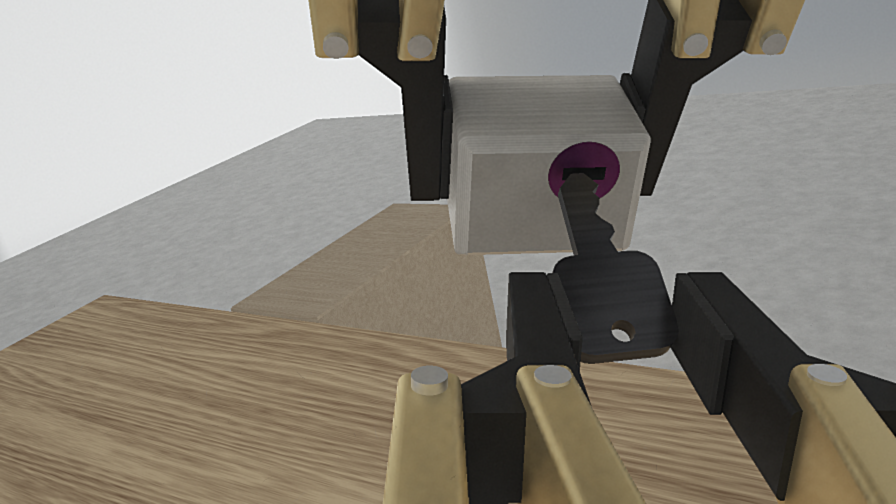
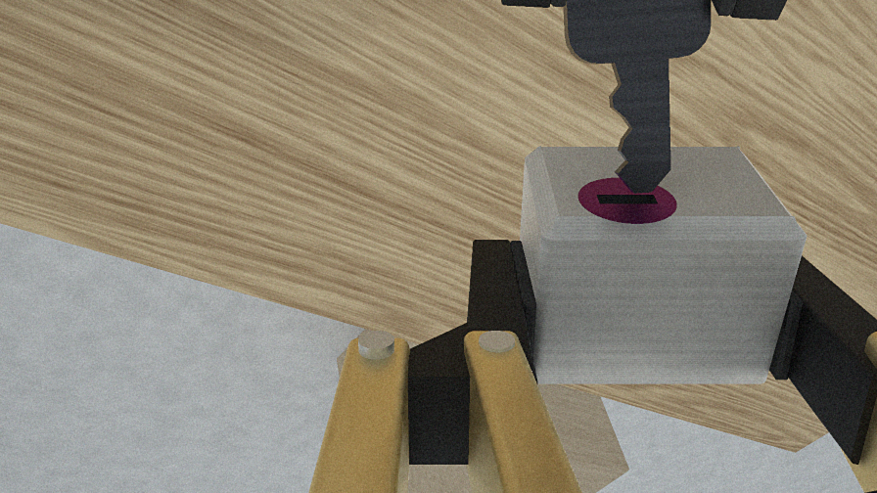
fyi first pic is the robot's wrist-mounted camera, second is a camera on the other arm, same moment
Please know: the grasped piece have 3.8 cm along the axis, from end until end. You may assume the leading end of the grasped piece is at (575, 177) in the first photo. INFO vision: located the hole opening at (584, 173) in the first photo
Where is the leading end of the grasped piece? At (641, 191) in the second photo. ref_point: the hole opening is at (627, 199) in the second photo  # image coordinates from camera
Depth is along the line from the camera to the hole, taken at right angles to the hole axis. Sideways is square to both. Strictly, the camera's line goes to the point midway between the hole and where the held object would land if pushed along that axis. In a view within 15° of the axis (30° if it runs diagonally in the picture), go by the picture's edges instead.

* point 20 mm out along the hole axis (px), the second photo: (646, 64)
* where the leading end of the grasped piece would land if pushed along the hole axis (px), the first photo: (574, 173)
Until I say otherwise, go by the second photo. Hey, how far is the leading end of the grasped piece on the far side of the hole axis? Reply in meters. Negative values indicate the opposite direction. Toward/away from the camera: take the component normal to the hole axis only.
0.001
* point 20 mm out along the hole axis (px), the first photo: (608, 234)
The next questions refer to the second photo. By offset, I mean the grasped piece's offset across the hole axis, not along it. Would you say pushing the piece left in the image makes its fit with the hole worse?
No
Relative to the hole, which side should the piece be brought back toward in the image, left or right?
Left
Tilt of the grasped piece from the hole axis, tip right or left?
right
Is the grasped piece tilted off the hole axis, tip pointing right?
yes
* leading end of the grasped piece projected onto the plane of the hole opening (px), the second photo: (639, 199)
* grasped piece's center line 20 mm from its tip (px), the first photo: (601, 266)
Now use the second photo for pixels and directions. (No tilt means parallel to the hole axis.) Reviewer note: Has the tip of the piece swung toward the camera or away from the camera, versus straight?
The tip has swung 19° toward the camera.
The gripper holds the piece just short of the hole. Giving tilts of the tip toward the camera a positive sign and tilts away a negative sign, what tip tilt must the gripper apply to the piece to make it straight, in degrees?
-19°
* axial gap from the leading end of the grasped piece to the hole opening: 0.001 m
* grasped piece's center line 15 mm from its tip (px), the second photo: (638, 84)
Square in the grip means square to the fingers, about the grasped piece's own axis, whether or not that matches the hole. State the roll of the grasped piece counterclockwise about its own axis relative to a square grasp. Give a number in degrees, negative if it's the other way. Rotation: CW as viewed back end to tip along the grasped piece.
-2
